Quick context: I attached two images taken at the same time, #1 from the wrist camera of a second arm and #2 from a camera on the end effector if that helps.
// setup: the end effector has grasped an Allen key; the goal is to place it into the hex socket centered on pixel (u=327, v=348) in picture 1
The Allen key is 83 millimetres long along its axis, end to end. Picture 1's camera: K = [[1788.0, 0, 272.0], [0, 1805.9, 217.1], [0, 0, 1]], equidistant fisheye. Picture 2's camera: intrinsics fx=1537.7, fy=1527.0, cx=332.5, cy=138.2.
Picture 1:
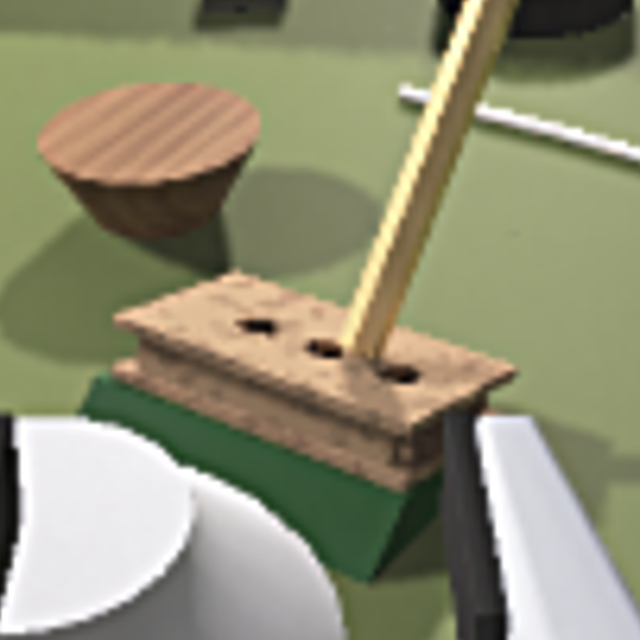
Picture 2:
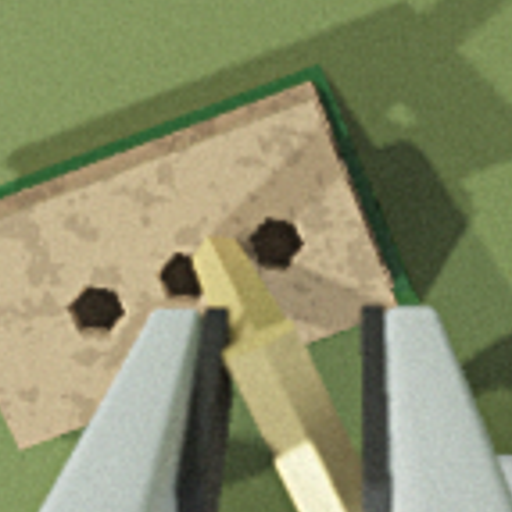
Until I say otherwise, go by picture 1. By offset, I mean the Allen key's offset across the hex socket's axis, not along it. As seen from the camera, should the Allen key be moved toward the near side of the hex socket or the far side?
far
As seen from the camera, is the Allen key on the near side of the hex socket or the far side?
near
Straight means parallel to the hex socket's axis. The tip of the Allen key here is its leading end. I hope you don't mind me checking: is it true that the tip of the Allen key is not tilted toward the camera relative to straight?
No
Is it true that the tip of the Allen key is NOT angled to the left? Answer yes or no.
no
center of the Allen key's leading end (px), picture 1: (359, 350)
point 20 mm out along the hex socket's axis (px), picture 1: (340, 227)
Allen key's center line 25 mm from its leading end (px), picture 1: (416, 204)
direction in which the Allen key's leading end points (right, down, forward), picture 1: [-0.33, 0.91, 0.25]
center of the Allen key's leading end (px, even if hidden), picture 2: (218, 259)
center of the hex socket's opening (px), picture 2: (187, 278)
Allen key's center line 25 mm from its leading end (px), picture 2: (232, 286)
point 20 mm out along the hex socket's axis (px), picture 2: (178, 337)
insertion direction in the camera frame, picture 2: [-0.03, -0.28, 0.96]
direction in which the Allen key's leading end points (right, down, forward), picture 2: [-0.14, -0.05, 0.99]
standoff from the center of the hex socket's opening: 0.9 mm
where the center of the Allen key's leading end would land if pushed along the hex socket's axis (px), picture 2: (219, 257)
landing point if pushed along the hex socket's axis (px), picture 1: (359, 356)
